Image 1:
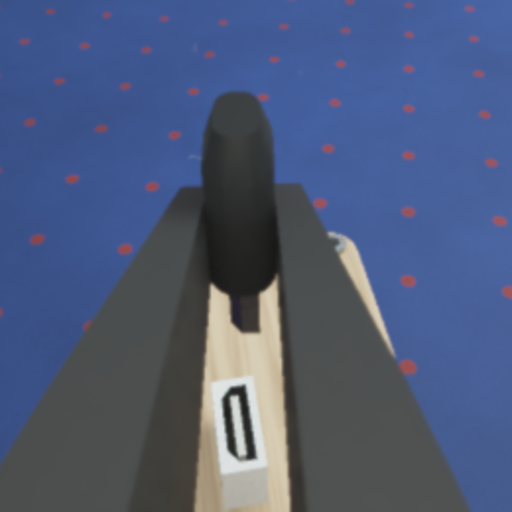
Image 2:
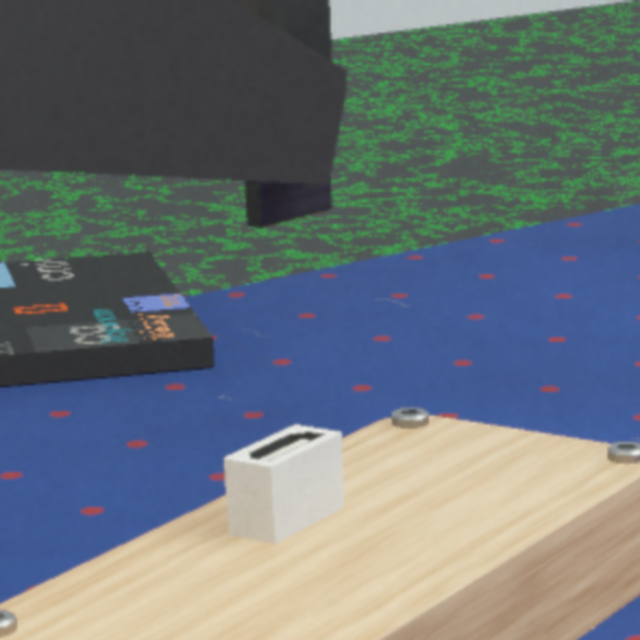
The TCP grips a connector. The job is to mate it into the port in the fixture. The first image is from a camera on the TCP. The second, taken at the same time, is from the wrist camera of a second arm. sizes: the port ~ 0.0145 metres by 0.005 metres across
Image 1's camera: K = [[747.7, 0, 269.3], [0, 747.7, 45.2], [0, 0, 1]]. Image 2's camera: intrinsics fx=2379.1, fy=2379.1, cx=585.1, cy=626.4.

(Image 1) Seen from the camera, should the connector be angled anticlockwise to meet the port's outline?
Yes
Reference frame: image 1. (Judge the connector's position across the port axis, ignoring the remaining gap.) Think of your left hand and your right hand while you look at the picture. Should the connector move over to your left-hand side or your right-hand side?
It should move over to the left-hand side.
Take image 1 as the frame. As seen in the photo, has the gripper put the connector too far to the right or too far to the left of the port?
It has put it too far to the right.
